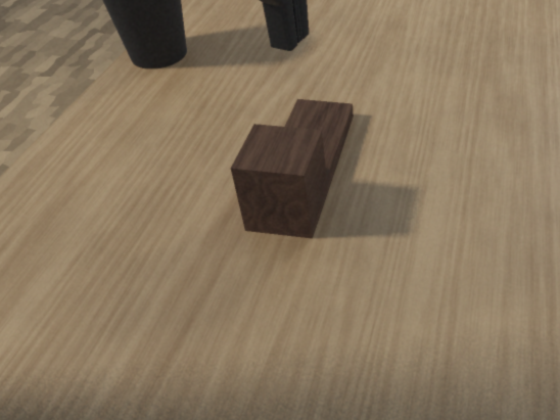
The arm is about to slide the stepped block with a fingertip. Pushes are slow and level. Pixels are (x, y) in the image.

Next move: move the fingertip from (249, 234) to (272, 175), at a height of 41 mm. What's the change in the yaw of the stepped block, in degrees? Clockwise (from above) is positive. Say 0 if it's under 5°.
0
